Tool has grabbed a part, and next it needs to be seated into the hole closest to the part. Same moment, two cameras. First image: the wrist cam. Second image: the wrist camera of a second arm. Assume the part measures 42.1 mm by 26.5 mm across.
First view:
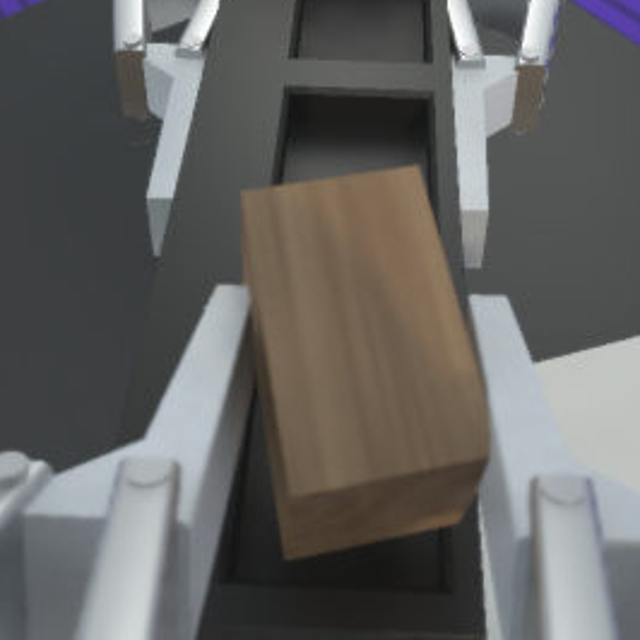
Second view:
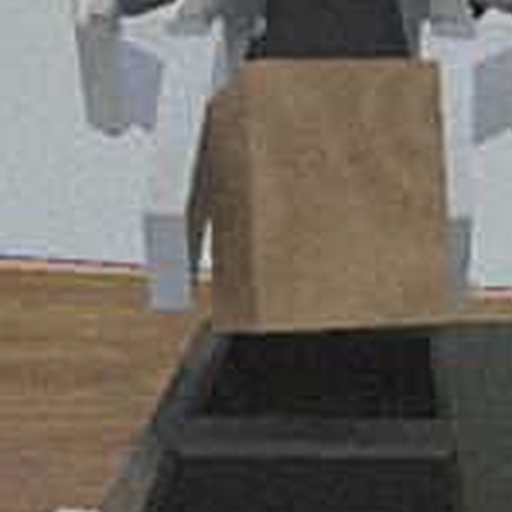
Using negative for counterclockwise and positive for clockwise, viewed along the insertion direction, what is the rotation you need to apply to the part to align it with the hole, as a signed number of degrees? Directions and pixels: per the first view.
+14.6°
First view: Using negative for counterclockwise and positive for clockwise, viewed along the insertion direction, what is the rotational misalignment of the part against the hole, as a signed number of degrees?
-14.6°
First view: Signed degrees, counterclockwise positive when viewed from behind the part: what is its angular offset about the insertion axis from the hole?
+14.6
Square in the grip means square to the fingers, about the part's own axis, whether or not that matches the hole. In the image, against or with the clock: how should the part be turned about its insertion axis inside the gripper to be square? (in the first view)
with the clock
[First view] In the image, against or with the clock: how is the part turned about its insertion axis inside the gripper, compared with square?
against the clock
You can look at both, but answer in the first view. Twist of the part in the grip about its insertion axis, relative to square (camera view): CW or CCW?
CCW
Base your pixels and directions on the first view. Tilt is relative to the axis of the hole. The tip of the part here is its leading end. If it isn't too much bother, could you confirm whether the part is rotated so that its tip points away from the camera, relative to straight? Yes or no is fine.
Yes
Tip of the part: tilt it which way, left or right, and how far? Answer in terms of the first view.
3.3° to the right
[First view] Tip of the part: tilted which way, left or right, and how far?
3.3° to the left
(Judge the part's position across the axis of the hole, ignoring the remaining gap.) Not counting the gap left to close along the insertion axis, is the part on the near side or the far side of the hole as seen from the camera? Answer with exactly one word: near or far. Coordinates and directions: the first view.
far
